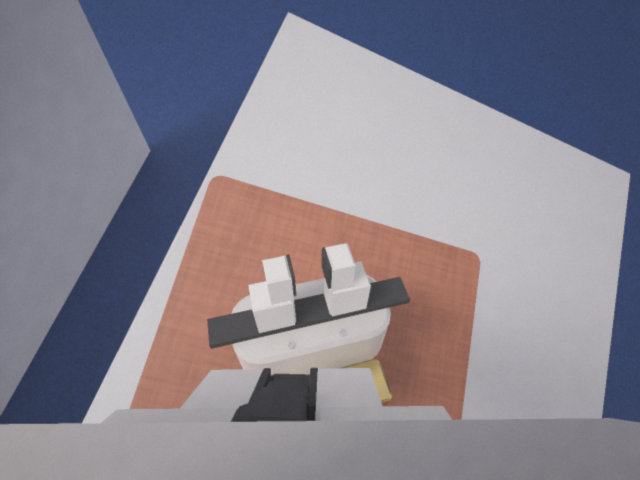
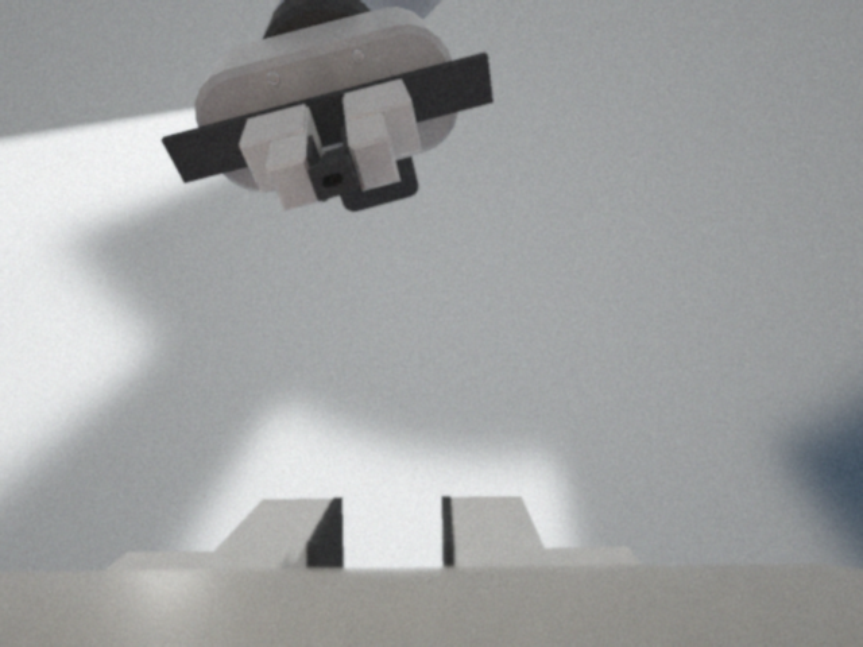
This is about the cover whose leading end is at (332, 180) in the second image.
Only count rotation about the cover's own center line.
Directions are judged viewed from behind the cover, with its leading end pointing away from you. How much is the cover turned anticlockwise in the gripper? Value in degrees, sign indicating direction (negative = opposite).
-2
